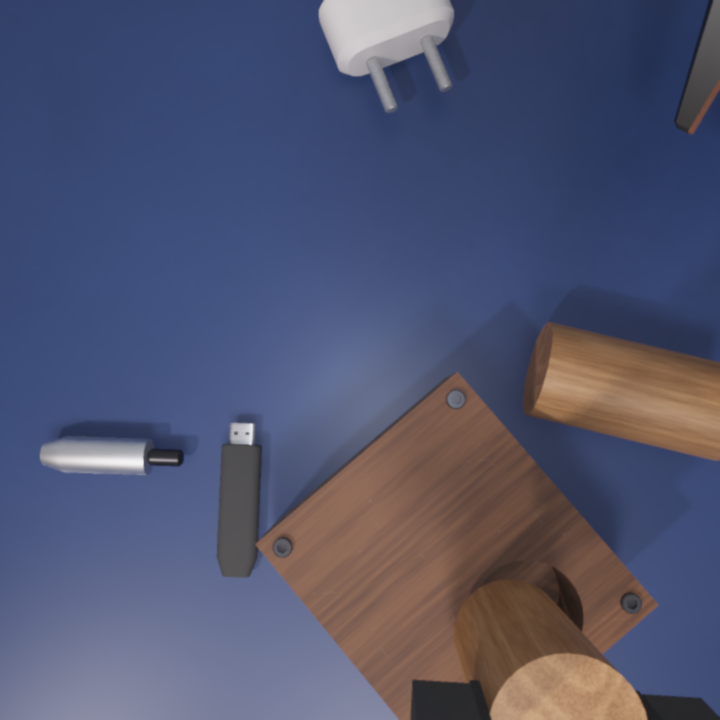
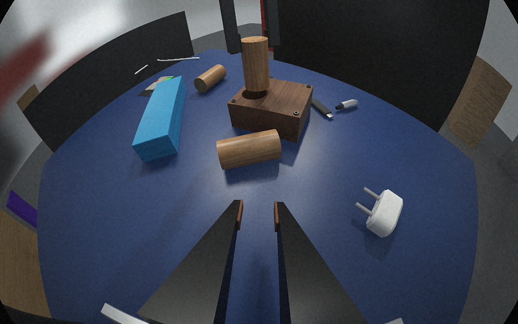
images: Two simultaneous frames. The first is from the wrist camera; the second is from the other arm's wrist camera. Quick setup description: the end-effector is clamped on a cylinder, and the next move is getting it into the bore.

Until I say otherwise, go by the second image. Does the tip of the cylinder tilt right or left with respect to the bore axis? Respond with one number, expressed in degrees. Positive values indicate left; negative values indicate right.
0
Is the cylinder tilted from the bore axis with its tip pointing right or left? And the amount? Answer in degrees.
0°
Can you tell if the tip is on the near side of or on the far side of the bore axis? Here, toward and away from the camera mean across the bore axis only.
far side
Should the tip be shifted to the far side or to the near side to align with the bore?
near side
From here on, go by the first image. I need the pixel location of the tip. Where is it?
x=509, y=636
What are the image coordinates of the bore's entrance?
x=527, y=616
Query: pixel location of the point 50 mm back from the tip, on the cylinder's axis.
x=556, y=716
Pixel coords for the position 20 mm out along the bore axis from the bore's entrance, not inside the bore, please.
x=544, y=639
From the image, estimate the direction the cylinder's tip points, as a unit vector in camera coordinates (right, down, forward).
[0.02, 0.07, 1.00]
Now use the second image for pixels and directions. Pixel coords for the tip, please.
x=257, y=85
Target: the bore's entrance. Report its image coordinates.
x=254, y=93
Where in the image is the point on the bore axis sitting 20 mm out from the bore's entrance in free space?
x=252, y=78
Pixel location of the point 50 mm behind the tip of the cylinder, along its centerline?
x=254, y=46
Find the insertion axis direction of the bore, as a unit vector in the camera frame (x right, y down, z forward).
[0.06, 0.62, 0.78]
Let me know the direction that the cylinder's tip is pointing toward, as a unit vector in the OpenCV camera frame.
[0.06, 0.62, 0.78]
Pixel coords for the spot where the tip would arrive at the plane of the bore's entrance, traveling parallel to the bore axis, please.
x=257, y=90
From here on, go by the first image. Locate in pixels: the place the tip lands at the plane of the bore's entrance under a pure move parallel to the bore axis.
x=505, y=628
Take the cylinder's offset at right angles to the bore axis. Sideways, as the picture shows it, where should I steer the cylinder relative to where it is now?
Further right
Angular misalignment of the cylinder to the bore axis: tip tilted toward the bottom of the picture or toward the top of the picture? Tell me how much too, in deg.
0°
